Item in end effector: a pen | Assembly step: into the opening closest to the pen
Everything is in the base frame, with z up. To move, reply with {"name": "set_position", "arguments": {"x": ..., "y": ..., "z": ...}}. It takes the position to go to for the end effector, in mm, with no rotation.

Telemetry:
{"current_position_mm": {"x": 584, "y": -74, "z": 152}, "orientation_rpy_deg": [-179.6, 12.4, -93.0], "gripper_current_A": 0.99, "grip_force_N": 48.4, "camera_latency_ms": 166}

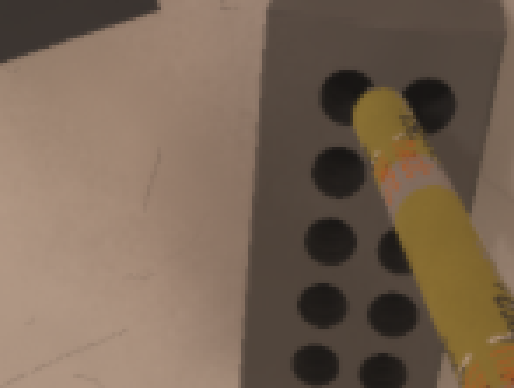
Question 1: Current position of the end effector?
{"x": 584, "y": -74, "z": 152}

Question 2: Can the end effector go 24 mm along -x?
{"name": "set_position", "arguments": {"x": 560, "y": -74, "z": 152}}
